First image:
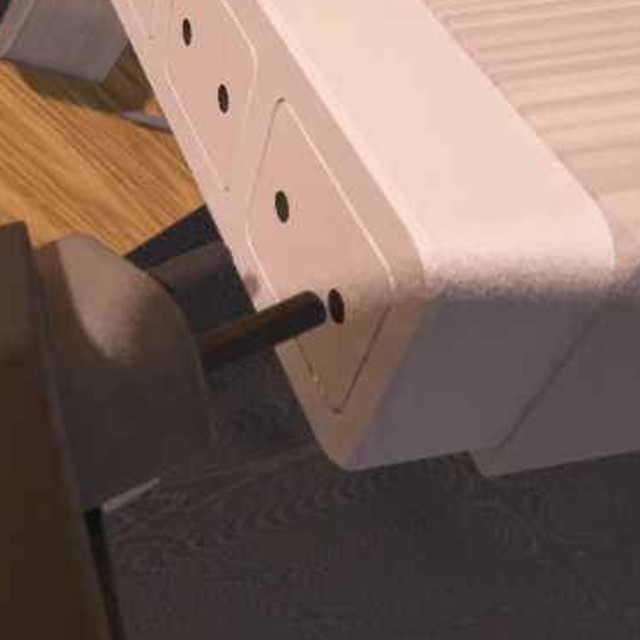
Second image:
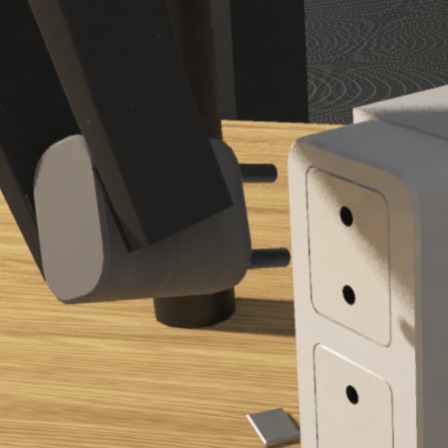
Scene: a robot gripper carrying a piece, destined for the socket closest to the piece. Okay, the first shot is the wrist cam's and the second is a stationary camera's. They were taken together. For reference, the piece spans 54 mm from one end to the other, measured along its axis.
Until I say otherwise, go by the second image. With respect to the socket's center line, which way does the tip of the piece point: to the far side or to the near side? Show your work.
If it were straight, the piece would be seen about 58° from end-on
It's seen about 49° from end-on
Its tail end leans 58 - 49 = 9° to the near side, so its tip points to the far side
Answer: far side
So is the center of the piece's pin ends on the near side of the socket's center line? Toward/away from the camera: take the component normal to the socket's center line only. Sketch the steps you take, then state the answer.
The second image: tip at (279, 215), socket at (347, 256)
The first image: tip at (268, 278), socket at (307, 254)
Let g be the gap along the axis, d the offset away from the second image's camera, and s the offset downward in the second image
s ≈ -13.3 mm
In the second image it looks 11.5 mm out along the axis: 0.82 g + 0.57 d + 0.02 s = 11.5
In the first image it looks 2.2 mm across the axis (down is positive): -0.9 d - 0.43 s = 2.2
Solving: g = 11.6 mm, d = 3.9 mm
Answer: no
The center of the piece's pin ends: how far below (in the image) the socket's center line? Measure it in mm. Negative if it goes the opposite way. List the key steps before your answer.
Tip at (279, 215), socket at (347, 256)
Gap along the axis ≈ 11.6 mm
Pushed straight in, it lands at (320, 202)
Its miss has a component of 58.8 px toward the top of the picture
Scale that way ≈ 4.43 px/mm
Offset = 58.8 / 4.43 = 13.3 mm
Answer: -13.3
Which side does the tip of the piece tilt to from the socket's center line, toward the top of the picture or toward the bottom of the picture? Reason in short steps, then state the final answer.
Tip at (279, 215)
50 mm back along its center line: (84, 219)
If it were straight, that would be at (74, 275)
The difference has a component of 48.9 px toward the top of the picture
At about 5.08 px/mm, that's 48.9 / 5.08 = 9.6 mm
Its tail end leans asin(9.6 / 50) = 11° that way, so its tip points toward the bottom of the picture
Answer: down
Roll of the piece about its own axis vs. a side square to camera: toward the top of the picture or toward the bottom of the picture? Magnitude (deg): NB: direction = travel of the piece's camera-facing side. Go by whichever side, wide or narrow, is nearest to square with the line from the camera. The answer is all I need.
up, 11°
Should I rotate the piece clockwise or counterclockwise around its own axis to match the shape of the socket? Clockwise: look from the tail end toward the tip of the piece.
clockwise
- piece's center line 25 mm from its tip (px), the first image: (90, 356)
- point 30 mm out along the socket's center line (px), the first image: (98, 285)
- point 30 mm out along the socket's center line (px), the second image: (236, 293)
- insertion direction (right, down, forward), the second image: [0.77, -0.22, 0.60]
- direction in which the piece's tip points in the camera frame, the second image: [0.71, 0.00, 0.71]
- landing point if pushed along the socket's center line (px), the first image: (357, 264)
